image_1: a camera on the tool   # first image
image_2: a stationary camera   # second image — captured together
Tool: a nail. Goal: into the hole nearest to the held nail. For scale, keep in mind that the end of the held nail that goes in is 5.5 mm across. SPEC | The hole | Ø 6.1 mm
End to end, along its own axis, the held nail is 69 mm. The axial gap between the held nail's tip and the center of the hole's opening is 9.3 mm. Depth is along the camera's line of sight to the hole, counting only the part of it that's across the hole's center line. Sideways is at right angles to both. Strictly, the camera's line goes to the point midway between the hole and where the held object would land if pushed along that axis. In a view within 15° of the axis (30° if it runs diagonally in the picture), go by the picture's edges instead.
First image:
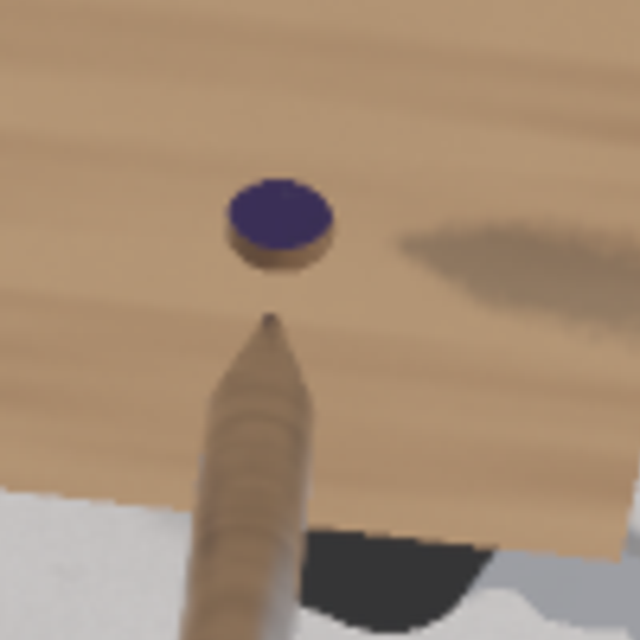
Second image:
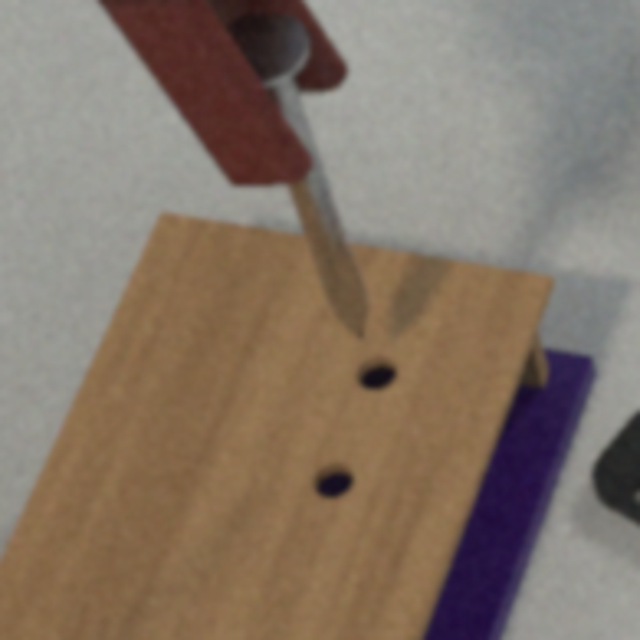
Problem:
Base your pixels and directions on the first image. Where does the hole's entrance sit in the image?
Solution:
[279, 226]
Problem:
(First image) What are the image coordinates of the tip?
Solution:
[271, 318]
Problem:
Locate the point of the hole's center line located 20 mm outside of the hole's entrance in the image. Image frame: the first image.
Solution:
[261, 454]
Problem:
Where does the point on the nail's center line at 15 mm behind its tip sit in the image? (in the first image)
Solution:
[251, 496]
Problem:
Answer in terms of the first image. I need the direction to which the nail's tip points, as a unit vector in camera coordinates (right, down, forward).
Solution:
[0.06, -0.65, 0.76]
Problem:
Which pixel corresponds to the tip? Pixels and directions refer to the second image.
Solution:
[361, 337]
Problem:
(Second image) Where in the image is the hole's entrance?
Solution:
[376, 373]
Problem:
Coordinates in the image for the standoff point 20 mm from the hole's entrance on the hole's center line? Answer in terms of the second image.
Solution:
[352, 294]
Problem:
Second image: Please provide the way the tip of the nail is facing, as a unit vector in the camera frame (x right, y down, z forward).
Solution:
[0.03, 0.62, 0.79]
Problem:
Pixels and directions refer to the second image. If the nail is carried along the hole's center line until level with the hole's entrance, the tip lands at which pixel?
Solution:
[372, 373]
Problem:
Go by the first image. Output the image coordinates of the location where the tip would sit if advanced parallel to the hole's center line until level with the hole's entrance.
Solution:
[279, 216]
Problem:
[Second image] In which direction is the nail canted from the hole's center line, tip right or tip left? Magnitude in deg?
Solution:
1° right
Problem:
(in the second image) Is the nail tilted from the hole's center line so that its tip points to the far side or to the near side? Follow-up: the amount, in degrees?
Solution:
1° to the far side
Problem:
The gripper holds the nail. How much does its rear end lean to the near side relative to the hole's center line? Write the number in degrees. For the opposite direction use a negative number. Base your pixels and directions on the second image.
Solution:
1
